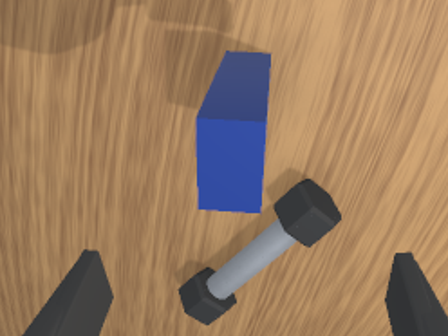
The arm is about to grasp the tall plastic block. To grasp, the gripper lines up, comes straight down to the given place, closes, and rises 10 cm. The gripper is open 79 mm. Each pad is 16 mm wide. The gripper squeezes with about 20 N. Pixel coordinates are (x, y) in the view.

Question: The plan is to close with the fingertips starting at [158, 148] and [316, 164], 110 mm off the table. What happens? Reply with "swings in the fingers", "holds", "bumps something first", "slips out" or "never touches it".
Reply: holds
